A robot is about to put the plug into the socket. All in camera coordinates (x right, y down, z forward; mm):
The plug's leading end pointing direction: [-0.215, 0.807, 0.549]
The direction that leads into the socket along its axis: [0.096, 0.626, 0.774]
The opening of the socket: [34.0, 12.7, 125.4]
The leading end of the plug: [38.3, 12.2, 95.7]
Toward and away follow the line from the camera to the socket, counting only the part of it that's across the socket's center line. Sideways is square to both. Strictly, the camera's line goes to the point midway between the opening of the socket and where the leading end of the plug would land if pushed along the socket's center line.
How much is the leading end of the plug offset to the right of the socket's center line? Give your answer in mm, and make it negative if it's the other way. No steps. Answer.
+13

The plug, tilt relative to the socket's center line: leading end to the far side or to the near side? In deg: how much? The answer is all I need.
22.8° to the near side

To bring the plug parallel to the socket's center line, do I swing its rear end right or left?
left

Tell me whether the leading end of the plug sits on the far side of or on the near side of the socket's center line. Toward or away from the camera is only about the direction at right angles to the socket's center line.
near side
